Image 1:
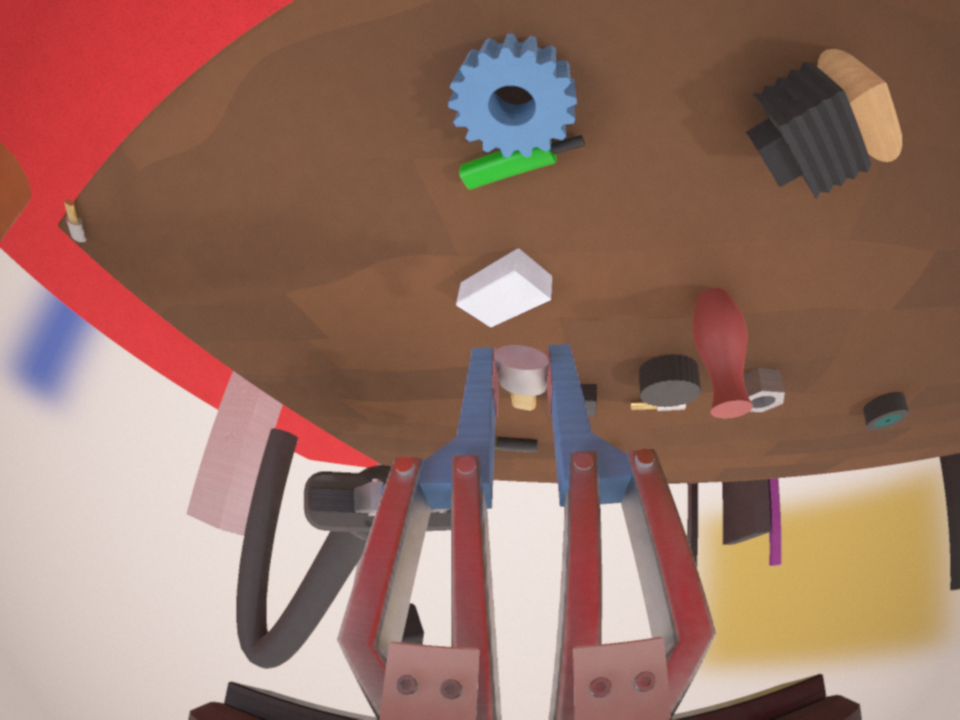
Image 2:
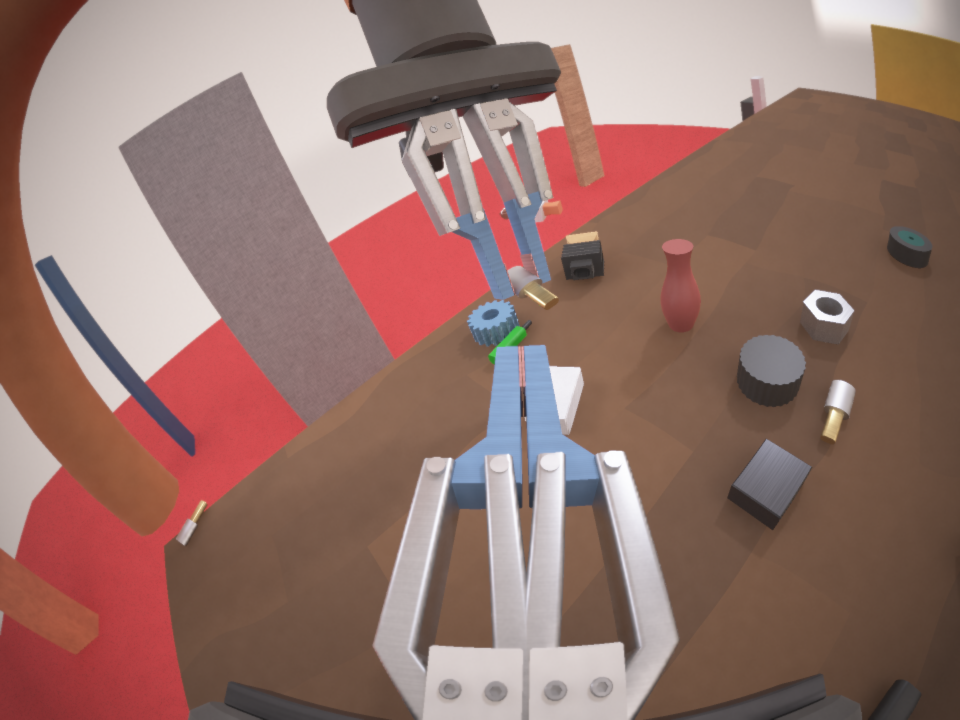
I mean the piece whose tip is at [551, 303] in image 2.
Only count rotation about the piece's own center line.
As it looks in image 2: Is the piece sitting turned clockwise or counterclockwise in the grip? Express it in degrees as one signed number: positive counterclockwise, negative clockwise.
13

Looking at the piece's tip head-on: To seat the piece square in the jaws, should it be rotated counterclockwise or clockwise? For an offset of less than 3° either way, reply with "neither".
clockwise

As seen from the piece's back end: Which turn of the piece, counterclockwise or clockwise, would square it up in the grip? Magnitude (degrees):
counterclockwise, 13°

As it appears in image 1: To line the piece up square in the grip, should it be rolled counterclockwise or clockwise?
counterclockwise
